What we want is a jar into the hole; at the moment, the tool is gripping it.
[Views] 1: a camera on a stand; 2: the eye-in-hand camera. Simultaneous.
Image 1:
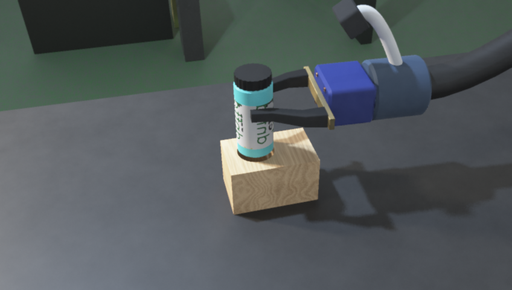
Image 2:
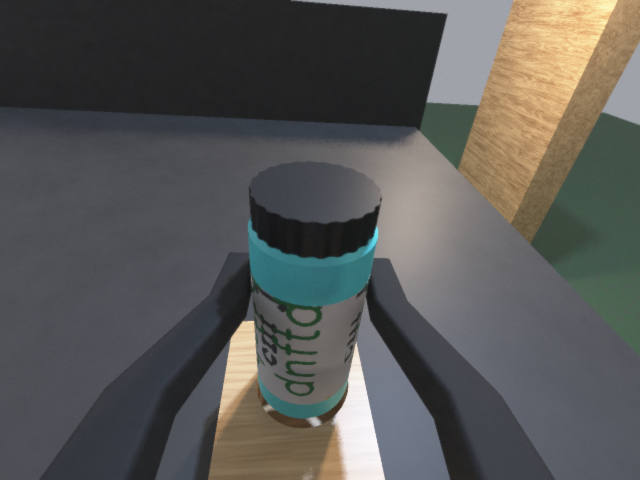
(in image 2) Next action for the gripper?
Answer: It's lined up and straight, so slide it straight in.

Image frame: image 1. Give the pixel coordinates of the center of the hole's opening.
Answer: (255, 150)

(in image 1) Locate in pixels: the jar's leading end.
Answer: (255, 147)

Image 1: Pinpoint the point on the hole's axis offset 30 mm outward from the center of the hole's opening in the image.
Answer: (255, 130)

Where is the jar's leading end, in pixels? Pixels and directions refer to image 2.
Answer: (303, 374)

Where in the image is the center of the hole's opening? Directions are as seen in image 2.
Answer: (302, 379)

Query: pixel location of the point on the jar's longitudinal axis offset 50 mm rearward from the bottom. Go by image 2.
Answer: (308, 303)

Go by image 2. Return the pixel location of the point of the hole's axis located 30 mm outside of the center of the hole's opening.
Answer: (305, 342)

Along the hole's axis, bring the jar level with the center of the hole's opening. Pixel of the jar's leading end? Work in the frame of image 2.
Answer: (302, 379)

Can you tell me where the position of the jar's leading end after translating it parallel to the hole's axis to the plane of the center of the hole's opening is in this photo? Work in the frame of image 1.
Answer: (255, 150)
